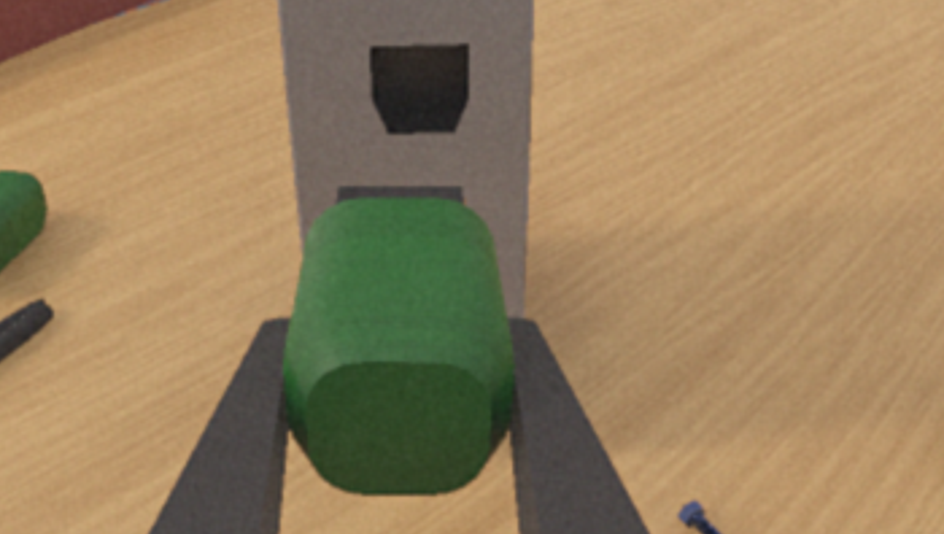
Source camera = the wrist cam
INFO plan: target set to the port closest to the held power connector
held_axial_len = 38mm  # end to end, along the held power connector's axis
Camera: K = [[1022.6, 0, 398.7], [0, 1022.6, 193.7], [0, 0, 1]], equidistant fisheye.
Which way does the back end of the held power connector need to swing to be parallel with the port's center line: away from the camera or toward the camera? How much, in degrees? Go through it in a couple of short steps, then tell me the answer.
If it were straight, the held power connector would be seen about 34° from end-on
It's seen about 27° from end-on
Its back end leans 34 - 27 = 7° toward the camera, so its tip points away from the camera
Final answer: Away, 7°
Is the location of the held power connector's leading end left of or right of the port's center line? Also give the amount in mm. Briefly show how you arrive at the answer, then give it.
Tip at (400, 240), port at (420, 90)
Gap along the axis ≈ 39.9 mm
Pushed straight in, it lands at (399, 98)
Its miss has a component of 20.7 px left
Scale that way ≈ 6.44 px/mm
Offset = 20.7 / 6.44 = 3.2 mm
Final answer: Left, 3.2 mm
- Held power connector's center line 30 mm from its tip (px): (398, 380)
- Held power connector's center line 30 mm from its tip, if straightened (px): (400, 409)
